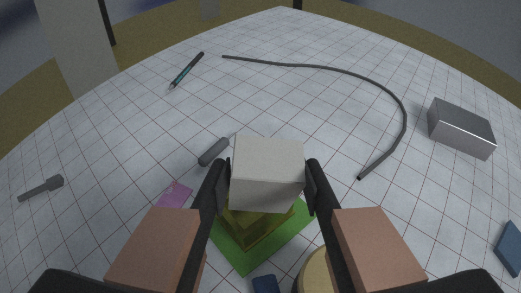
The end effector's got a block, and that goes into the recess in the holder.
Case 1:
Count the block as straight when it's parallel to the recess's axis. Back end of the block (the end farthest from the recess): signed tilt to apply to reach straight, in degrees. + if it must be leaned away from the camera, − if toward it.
8°

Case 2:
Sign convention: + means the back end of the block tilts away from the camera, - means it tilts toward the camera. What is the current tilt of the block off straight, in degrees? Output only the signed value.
-8

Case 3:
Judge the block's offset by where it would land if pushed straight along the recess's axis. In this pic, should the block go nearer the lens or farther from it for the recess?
Farther

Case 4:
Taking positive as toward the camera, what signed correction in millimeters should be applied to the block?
-4.3 mm

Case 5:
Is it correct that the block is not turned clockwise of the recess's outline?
No

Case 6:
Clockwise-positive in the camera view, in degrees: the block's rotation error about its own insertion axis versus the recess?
41°

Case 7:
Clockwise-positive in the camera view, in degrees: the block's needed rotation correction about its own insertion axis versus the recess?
-41°

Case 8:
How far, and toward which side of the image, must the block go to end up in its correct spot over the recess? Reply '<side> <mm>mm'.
left 3.7mm

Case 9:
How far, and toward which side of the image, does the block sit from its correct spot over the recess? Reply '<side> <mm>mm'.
right 3.7mm

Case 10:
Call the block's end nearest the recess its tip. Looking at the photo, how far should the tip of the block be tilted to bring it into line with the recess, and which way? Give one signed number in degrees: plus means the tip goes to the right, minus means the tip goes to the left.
9°

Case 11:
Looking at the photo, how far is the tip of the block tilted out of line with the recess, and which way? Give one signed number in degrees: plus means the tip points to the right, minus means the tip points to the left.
-9°
